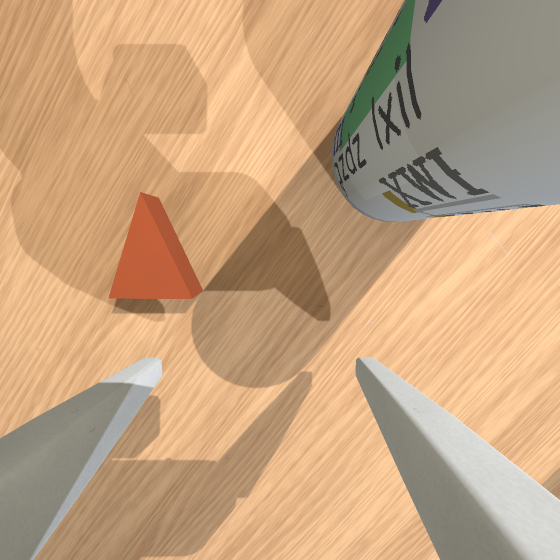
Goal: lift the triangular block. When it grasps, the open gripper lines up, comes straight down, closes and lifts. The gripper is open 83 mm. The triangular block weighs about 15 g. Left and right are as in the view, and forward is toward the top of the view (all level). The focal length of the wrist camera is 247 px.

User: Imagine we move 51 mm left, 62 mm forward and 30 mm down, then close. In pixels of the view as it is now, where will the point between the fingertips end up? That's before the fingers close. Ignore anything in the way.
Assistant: (160, 221)

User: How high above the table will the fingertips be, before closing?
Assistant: 5 mm

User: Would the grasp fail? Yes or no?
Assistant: No

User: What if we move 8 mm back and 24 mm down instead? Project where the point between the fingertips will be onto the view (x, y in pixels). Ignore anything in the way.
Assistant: (262, 356)

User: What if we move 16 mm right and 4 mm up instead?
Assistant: (295, 372)
